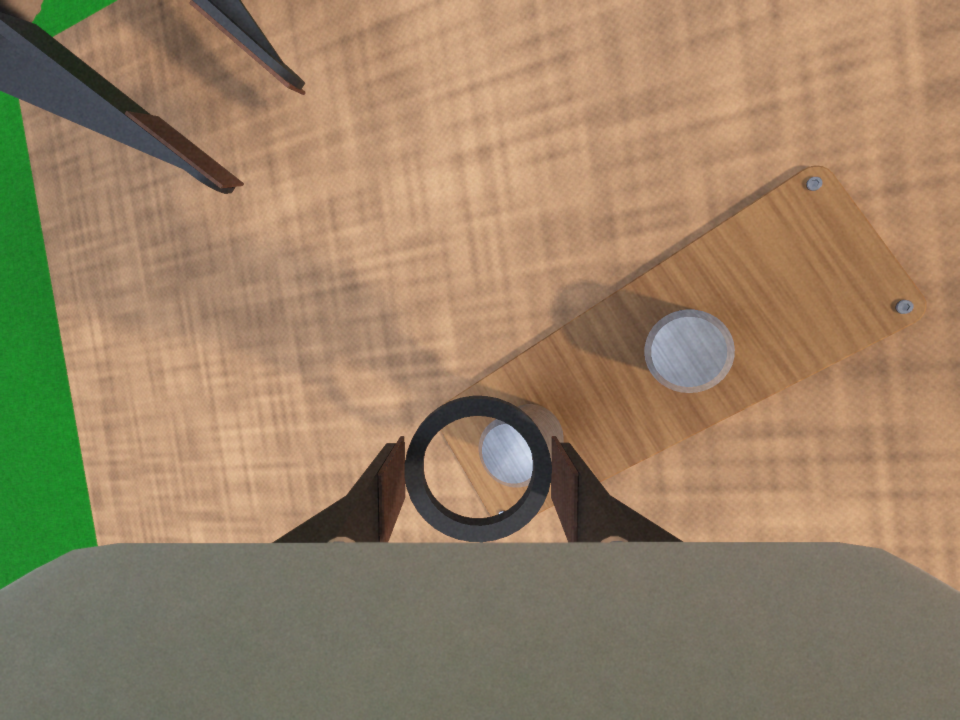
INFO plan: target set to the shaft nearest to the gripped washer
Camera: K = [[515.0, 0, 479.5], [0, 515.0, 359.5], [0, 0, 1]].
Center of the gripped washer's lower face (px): (478, 465)
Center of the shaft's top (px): (510, 453)
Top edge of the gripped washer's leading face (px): (478, 395)
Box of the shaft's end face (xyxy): [482, 423, 539, 483]
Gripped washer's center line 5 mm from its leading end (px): (478, 471)
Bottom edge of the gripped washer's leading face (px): (478, 533)
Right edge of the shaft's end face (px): (539, 456)
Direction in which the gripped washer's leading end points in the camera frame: [0.00, -0.10, 0.99]
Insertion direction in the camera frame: [0.37, -0.09, 0.93]
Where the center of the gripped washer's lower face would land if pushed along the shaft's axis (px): (500, 448)
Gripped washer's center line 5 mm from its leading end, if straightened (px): (471, 470)
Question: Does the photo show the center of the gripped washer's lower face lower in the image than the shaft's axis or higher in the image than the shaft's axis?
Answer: Higher
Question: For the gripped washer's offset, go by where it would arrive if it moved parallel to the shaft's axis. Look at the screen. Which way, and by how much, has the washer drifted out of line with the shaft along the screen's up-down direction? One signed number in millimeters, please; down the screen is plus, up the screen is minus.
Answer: -1.5 mm
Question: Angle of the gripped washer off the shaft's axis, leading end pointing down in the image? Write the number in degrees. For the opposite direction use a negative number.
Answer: 0
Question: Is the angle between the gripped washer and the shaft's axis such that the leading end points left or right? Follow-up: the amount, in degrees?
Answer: Left, 22°
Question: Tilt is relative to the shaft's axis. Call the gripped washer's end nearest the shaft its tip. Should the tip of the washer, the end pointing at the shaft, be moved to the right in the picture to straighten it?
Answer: Yes
